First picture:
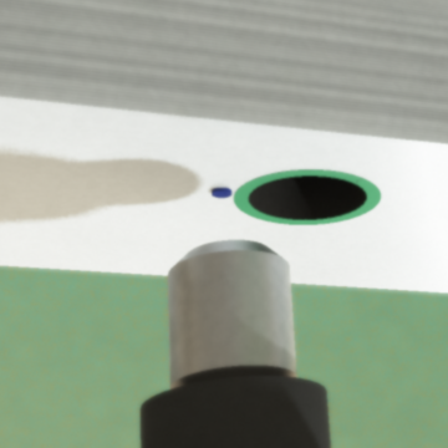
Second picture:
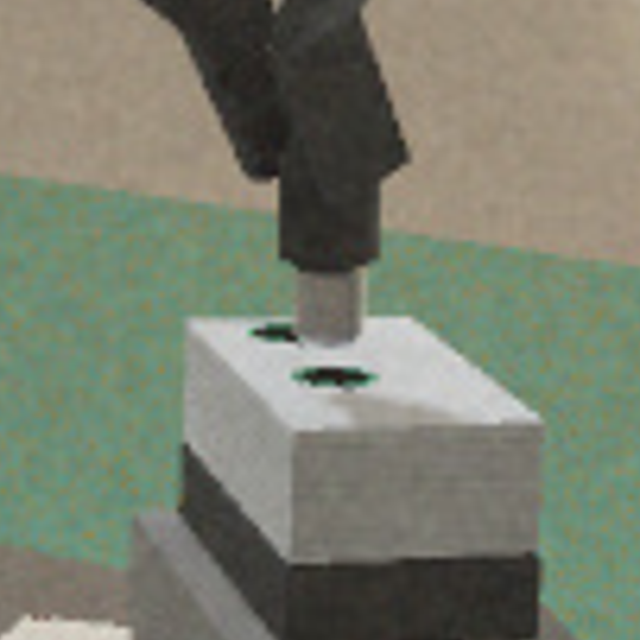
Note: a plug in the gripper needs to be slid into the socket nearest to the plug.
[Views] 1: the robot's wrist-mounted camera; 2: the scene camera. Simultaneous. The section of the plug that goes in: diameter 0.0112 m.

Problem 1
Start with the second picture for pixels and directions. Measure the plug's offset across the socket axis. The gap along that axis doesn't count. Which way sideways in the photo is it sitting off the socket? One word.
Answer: left
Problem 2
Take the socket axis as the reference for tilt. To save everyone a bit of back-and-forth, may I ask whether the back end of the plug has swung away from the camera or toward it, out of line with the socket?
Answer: Away
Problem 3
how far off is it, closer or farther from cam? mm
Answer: closer, 9.4 mm
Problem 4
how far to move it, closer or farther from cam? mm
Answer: farther, 9.4 mm
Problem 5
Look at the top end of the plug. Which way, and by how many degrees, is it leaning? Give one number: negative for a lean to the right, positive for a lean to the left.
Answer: +2.0°
